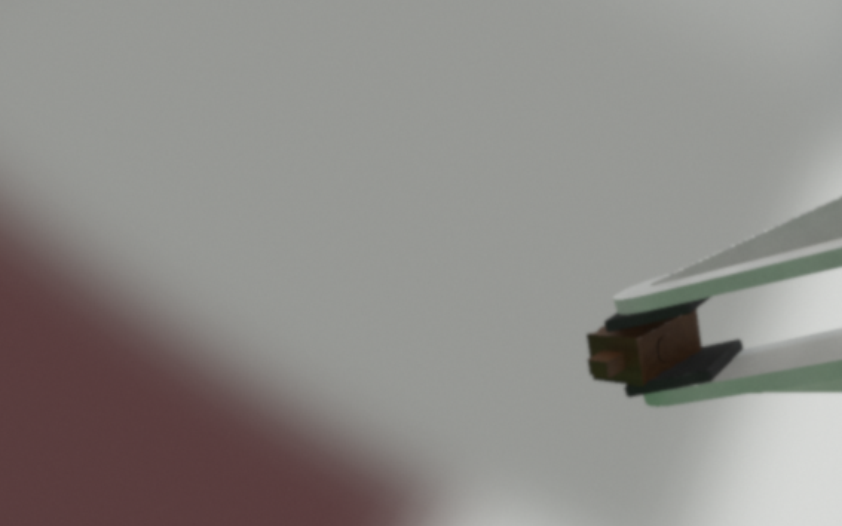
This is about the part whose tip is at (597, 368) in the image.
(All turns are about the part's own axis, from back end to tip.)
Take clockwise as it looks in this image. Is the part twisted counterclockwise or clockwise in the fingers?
Clockwise
